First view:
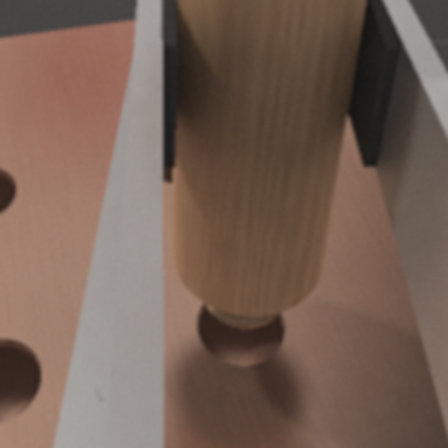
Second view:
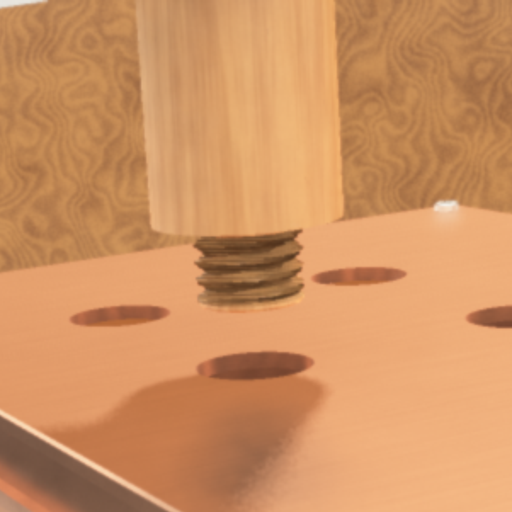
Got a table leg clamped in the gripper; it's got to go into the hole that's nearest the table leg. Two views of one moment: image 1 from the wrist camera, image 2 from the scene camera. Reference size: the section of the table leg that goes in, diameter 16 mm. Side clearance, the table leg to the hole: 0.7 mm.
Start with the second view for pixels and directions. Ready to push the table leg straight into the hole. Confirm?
Yes. It's lined up and straight, so slide it straight in.
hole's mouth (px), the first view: [240, 324]
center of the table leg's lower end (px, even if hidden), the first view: [243, 293]
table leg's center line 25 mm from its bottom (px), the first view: [251, 201]
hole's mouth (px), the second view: [254, 365]
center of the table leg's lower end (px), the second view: [251, 302]
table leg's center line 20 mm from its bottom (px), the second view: [243, 163]
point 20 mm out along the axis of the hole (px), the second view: [247, 229]
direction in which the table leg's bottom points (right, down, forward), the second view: [0.07, 0.96, 0.26]
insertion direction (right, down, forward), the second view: [0.07, 0.96, 0.26]
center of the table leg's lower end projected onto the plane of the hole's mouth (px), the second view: [254, 365]
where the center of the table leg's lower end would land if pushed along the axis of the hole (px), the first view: [240, 324]
